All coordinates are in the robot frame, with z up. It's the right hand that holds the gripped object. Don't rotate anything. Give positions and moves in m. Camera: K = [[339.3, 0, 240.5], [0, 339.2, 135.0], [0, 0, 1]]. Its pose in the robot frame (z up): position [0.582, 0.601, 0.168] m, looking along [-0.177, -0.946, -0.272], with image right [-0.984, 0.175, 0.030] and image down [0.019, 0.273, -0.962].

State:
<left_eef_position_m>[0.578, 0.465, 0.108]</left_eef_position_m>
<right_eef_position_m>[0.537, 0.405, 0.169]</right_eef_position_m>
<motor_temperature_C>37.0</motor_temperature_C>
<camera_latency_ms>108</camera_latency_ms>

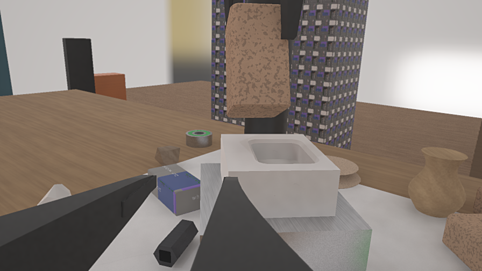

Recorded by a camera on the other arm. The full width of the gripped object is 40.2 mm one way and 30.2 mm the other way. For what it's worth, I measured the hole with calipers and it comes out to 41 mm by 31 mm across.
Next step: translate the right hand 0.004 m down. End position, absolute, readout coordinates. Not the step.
[0.537, 0.405, 0.165]
